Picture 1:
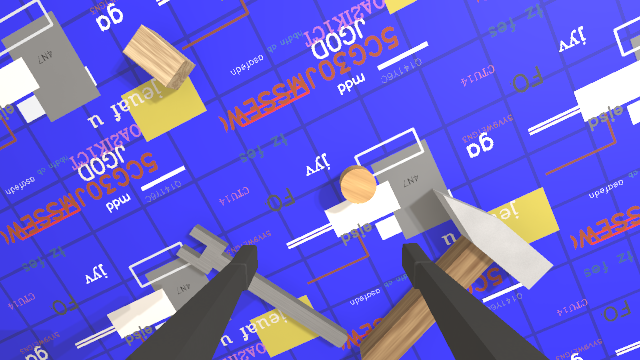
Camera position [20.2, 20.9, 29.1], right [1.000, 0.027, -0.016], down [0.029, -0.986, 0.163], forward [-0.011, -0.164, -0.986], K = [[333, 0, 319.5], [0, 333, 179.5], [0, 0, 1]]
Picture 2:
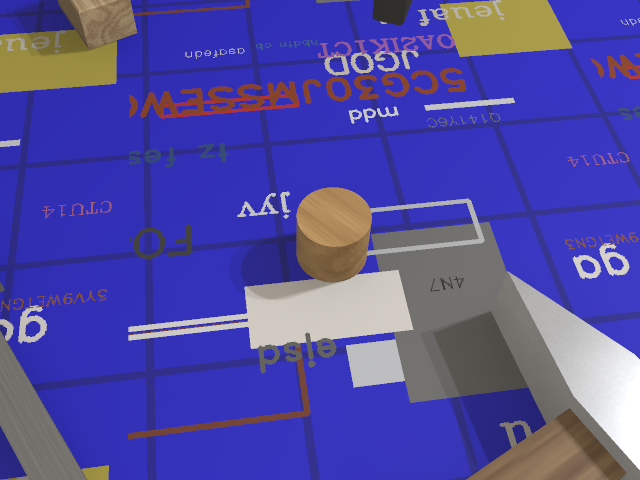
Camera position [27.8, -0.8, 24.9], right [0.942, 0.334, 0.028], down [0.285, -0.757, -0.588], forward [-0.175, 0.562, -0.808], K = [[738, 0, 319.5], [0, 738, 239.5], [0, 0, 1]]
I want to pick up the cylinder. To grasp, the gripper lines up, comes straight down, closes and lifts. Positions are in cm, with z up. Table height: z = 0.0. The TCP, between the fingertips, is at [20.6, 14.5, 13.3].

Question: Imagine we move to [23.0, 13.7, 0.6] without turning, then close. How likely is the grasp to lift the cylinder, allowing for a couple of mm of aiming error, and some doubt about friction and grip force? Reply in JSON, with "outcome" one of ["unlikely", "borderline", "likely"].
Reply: {"outcome": "unlikely"}

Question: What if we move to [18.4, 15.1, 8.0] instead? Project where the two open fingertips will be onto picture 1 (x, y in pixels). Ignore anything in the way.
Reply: [240, 214] and [349, 212]

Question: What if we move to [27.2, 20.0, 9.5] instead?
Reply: [383, 145] and [507, 143]

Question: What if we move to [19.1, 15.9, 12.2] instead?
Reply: [233, 222] and [370, 220]

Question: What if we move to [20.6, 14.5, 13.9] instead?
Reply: [255, 260] and [404, 259]

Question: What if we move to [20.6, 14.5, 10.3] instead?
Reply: [268, 236] and [390, 235]

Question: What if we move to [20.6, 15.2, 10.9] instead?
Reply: [266, 227] and [392, 226]

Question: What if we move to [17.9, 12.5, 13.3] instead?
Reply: [206, 290] and [346, 289]

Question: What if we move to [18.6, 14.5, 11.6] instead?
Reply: [227, 243] and [357, 241]
